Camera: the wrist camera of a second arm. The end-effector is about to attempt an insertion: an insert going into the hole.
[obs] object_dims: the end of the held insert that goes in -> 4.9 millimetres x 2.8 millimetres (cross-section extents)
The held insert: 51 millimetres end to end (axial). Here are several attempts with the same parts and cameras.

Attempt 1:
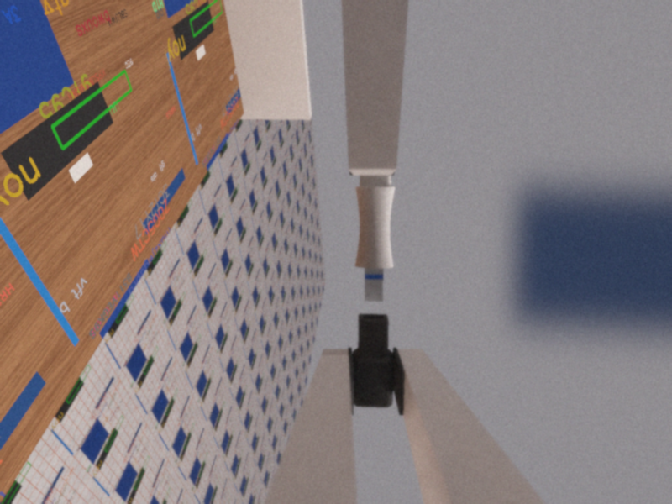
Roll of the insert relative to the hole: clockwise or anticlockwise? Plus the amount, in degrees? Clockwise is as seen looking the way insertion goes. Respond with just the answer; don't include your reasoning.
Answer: 0°
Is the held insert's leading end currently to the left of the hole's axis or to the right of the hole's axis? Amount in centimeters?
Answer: 0.00 cm
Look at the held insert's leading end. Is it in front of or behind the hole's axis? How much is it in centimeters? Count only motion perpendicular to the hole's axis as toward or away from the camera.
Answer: 0.00 cm
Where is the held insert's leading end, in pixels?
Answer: [373, 299]
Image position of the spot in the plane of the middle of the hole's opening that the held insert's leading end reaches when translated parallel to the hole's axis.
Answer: [373, 316]
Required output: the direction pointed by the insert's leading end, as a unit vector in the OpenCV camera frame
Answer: [0.00, 0.99, 0.15]

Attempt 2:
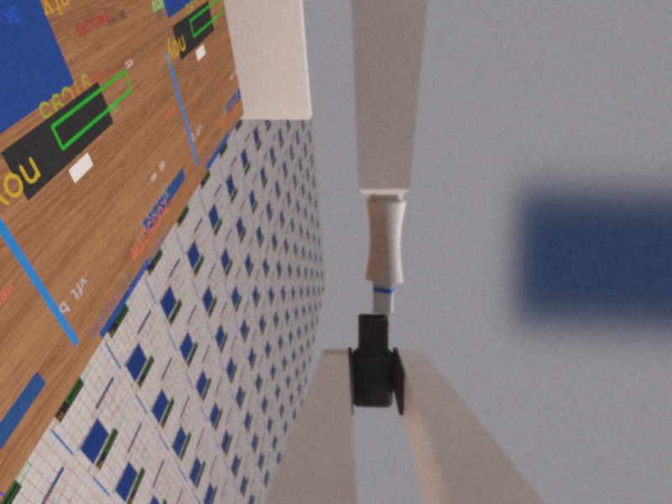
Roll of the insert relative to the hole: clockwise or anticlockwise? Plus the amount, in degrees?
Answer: clockwise, 20°
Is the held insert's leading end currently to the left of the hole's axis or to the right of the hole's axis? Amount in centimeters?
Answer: right, 0.26 cm
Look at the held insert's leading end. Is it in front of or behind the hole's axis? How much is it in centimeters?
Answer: in front, 0.14 cm
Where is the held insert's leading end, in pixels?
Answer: [383, 312]
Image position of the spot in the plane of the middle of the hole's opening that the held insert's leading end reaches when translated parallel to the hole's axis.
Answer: [382, 318]
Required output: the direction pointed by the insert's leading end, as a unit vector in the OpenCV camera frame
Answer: [0.01, 0.96, 0.28]

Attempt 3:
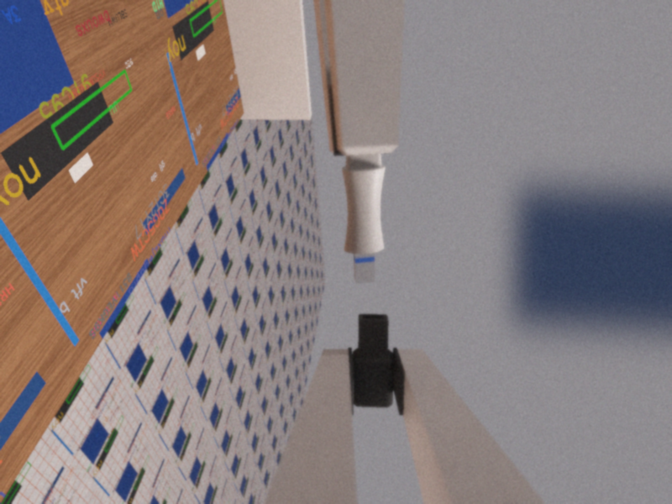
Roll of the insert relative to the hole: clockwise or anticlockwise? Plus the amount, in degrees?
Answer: anticlockwise, 11°
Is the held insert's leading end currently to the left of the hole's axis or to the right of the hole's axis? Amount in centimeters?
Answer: left, 0.25 cm
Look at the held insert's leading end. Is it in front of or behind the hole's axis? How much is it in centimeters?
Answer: in front, 0.35 cm
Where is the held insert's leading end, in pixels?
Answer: [364, 280]
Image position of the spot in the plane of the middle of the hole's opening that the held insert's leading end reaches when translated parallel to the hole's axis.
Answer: [363, 320]
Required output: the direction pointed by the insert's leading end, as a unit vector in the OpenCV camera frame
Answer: [0.03, 0.90, 0.43]

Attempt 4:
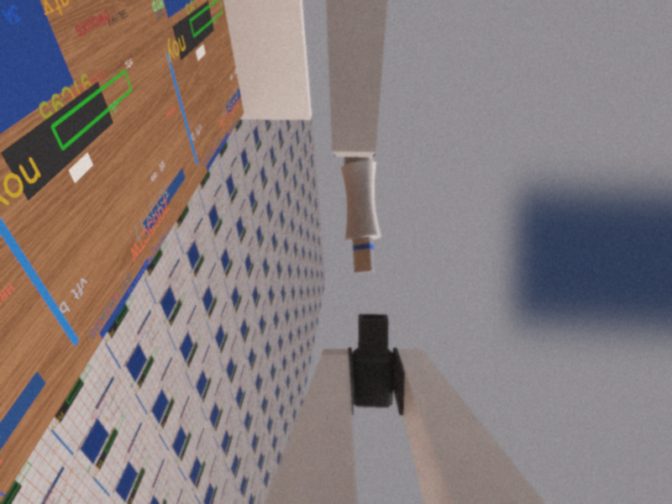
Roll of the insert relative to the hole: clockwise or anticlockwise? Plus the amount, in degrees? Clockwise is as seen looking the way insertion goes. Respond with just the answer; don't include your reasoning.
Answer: clockwise, 19°
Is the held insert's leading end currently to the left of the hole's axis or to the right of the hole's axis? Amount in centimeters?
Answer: left, 0.24 cm
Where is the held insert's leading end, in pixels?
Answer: [364, 272]
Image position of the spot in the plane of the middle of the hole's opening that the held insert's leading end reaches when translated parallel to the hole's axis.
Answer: [364, 316]
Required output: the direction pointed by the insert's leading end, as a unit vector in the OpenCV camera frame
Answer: [0.05, 0.98, -0.20]

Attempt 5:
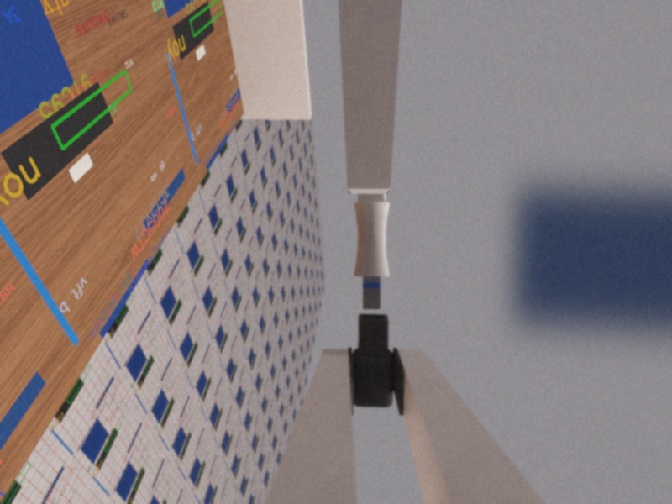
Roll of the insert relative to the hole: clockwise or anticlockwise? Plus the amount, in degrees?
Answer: anticlockwise, 3°
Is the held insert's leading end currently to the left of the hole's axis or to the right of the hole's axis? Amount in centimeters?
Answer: left, 0.06 cm
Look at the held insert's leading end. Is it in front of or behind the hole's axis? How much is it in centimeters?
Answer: behind, 0.56 cm
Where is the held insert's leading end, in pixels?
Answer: [371, 309]
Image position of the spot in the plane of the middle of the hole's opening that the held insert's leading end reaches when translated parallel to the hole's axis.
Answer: [371, 310]
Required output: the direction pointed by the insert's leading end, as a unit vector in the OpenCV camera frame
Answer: [-0.01, 1.00, -0.06]

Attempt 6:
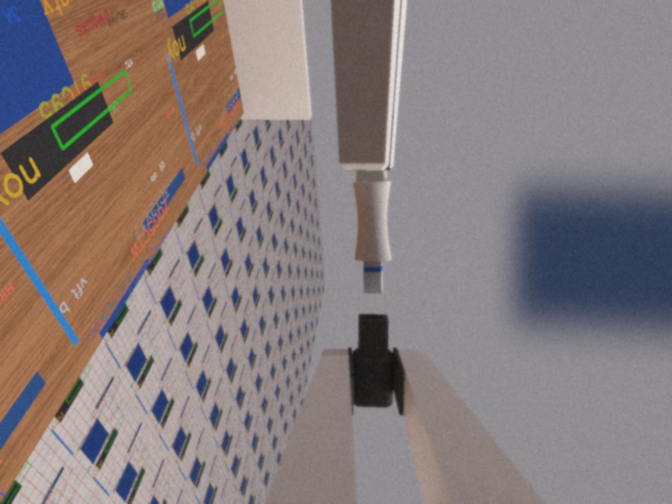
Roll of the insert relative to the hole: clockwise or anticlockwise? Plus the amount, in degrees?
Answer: clockwise, 9°
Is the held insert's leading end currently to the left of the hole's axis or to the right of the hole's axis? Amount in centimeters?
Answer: left, 0.01 cm
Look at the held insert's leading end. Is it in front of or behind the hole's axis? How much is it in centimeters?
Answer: behind, 0.29 cm
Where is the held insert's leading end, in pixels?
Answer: [373, 292]
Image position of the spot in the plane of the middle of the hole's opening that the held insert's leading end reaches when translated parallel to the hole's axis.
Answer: [373, 313]
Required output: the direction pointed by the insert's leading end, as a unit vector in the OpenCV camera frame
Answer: [0.03, 0.99, 0.16]

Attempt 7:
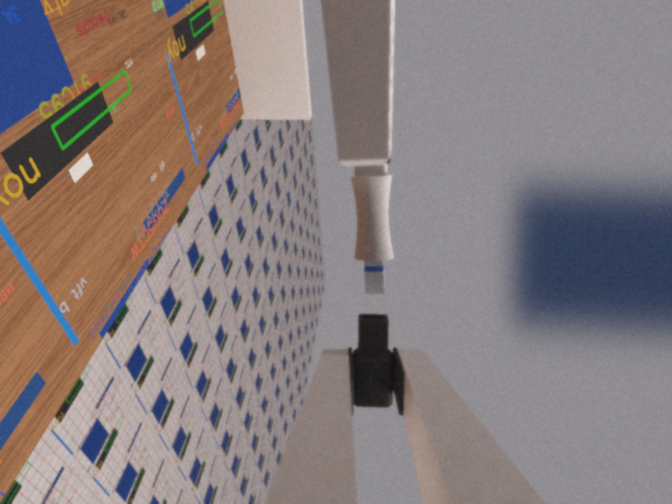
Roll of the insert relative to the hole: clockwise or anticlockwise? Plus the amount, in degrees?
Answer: clockwise, 5°
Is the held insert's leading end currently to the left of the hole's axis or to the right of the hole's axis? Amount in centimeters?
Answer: right, 0.04 cm
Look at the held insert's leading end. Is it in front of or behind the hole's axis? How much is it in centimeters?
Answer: in front, 0.32 cm
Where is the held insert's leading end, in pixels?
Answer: [375, 292]
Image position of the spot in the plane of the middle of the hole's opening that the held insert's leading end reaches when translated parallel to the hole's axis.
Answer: [374, 320]
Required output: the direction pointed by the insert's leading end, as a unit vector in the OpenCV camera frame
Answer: [0.05, 0.97, 0.22]

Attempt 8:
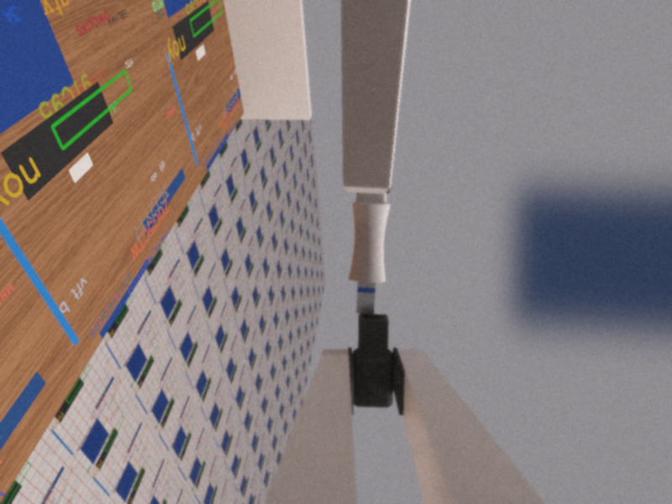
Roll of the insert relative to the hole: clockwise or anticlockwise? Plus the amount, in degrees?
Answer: clockwise, 1°
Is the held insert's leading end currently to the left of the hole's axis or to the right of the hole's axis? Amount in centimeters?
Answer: left, 0.22 cm
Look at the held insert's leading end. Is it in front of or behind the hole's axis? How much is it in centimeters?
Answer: behind, 0.29 cm
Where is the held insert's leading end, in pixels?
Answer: [365, 312]
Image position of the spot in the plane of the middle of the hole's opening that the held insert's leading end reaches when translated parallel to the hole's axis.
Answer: [365, 313]
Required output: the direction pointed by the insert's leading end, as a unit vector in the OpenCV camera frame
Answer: [-0.04, 0.99, 0.15]
